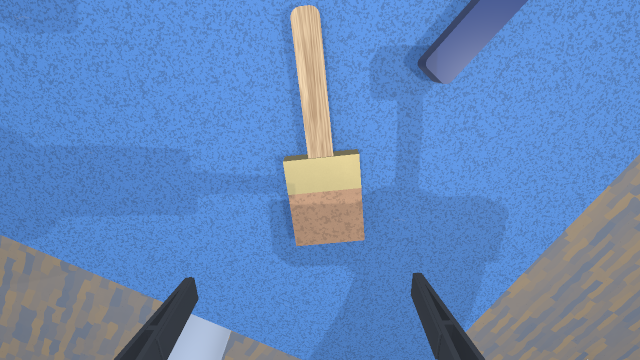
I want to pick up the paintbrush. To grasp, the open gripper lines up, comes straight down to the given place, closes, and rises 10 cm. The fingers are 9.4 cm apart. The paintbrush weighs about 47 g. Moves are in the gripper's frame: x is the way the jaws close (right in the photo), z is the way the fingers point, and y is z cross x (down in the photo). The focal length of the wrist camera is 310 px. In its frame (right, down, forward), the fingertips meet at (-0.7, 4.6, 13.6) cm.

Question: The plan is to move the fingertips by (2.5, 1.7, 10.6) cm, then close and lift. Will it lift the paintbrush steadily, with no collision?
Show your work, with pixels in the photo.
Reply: Open fingertips: (283, 212) and (404, 210)
Their height above the table: 0.7 cm
Way in: clear.
The fingers overlap it by 0.5 cm from their tips.
Width at the pads: 5.6 cm
Once gripped, the pads press on it about 10° from head-on.
Weight: about 47 g
Center of mass: (321, 162), 4.0 cm horizontally from the middle of where it's gripped
The pads can hold that.
Answer: Yes

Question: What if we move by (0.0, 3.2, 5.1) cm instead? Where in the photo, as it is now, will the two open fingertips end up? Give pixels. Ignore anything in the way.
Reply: (235, 274) and (384, 271)

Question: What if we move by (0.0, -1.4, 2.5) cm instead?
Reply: (210, 231) and (399, 227)

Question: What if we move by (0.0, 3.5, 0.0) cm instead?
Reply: (209, 347) and (405, 344)

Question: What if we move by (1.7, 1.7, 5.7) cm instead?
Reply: (262, 247) and (411, 244)

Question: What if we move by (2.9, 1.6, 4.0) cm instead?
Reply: (277, 261) and (441, 258)

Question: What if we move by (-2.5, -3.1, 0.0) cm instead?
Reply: (123, 226) and (356, 221)

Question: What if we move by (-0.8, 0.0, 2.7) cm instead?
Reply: (200, 252) and (380, 248)
